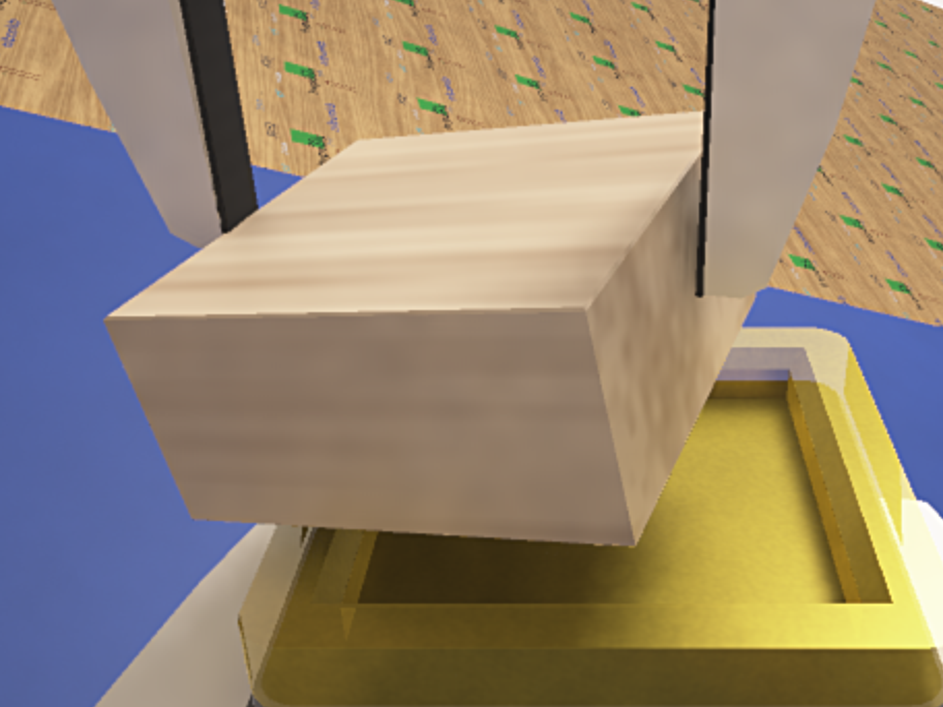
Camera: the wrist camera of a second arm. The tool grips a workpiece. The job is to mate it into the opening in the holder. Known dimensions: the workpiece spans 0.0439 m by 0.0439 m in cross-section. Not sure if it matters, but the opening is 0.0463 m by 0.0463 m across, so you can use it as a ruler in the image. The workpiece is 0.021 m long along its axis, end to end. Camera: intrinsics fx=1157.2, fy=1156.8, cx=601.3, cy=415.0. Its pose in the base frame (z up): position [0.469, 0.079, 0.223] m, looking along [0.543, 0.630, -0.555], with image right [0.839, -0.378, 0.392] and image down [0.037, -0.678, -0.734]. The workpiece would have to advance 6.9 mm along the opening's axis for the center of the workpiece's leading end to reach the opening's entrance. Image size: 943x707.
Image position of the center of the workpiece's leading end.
(496, 401)
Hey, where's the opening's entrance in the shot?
(601, 452)
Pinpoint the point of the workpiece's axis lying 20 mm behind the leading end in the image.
(447, 216)
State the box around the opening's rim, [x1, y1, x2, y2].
[337, 354, 865, 589]
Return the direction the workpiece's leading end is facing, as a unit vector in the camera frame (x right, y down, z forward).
[0.18, 0.85, 0.50]
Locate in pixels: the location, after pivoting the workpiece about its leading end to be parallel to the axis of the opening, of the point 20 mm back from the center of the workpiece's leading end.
(486, 212)
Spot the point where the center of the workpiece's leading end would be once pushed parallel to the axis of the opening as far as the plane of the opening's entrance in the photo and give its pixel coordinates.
(499, 459)
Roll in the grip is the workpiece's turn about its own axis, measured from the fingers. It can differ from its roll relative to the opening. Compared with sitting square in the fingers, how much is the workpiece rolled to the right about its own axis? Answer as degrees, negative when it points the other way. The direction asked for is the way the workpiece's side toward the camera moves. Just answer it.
-6
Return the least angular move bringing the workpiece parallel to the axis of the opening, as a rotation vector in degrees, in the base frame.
[4, 10, -2]
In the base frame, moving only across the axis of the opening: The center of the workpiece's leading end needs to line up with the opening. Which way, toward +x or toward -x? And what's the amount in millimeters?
+x, 9.6 mm
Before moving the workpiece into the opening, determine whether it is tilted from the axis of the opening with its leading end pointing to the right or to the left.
right
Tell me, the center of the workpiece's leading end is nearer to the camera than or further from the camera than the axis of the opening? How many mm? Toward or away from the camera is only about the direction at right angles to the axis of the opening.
nearer, 0.9 mm
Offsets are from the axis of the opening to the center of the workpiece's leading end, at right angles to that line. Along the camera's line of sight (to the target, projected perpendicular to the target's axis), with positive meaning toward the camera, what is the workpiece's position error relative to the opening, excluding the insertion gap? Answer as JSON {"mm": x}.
{"mm": 0.9}
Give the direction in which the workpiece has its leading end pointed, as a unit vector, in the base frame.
[0.45, -0.33, -0.83]
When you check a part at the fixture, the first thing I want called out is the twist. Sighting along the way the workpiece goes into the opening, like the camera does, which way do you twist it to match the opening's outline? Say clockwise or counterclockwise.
counterclockwise
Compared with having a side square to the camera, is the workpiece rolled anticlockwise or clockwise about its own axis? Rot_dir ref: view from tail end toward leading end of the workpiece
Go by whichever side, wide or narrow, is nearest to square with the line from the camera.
clockwise
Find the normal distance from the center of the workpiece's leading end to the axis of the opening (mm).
10.7 mm
